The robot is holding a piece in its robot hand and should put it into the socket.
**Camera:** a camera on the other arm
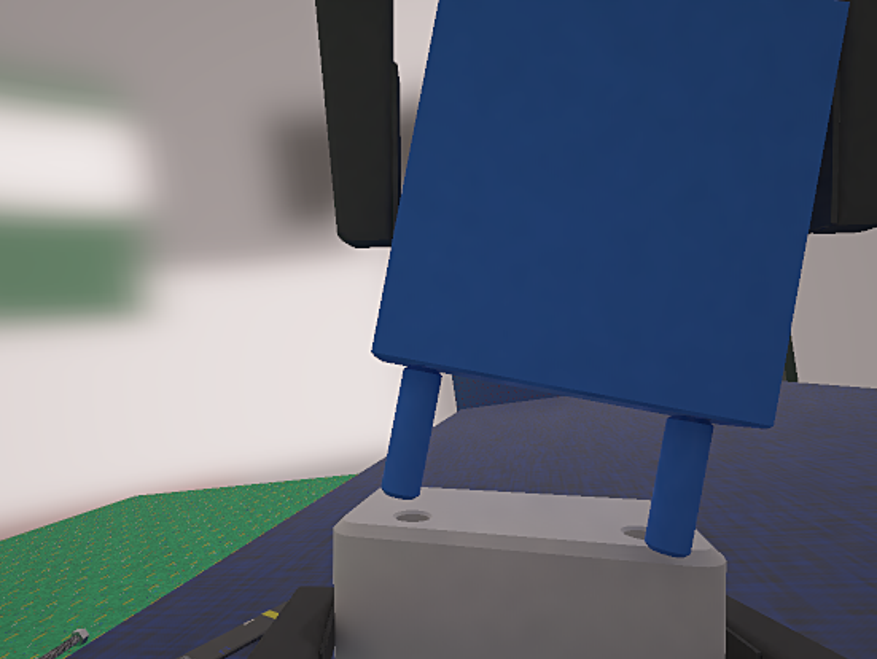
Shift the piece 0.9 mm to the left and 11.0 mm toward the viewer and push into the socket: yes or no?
No. That move goes the wrong way. Tilt the piece's rear end 10.3° to the left and 5.3° toward the viewer, pivoting on its tip. Twist it 10.2° clockwise, as seen from its rear end. Shift the piece 0.9 mm to the left and 11.0 mm away from the viewer. Then push it straight in.
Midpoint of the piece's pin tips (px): (529, 523)
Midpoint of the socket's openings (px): (521, 523)
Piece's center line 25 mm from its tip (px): (568, 315)
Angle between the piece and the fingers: 11.5°
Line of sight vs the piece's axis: 78.7°
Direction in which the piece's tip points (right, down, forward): [-0.19, 0.98, -0.02]
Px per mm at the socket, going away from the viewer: 2.2
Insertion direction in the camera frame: [0.01, 1.00, 0.03]
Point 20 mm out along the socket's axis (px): (521, 380)
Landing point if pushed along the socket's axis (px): (529, 552)
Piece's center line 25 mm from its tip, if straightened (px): (529, 310)
